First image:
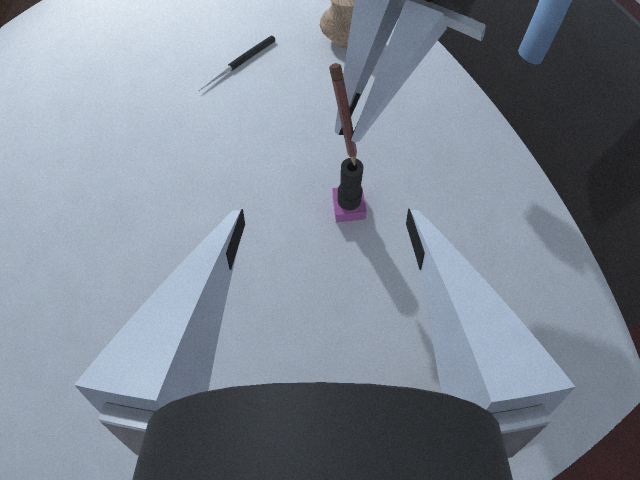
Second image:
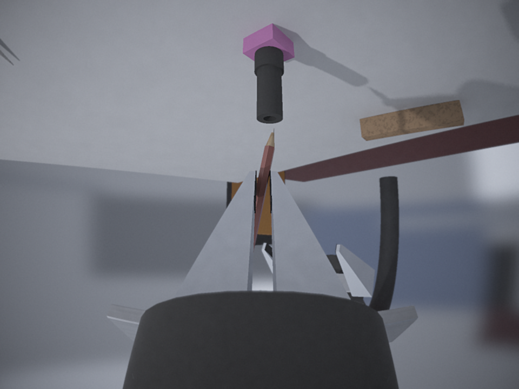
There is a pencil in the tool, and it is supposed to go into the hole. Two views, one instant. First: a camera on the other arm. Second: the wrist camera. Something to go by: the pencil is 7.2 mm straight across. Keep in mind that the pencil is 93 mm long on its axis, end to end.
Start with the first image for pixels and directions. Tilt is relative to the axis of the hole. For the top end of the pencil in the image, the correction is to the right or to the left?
right
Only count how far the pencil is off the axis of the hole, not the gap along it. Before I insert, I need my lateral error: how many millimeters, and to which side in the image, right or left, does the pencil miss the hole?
1.7 mm, right
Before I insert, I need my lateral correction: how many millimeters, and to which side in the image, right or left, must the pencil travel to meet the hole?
1.7 mm, left
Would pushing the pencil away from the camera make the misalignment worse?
No
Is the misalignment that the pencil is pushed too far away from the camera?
No
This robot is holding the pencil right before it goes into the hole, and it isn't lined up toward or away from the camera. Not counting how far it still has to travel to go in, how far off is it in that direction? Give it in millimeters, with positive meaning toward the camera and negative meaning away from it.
+2.6 mm
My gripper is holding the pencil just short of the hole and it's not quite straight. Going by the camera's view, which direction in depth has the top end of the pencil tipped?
Away from the camera
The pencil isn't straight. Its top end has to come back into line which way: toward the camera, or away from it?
toward
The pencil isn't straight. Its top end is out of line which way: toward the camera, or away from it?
away
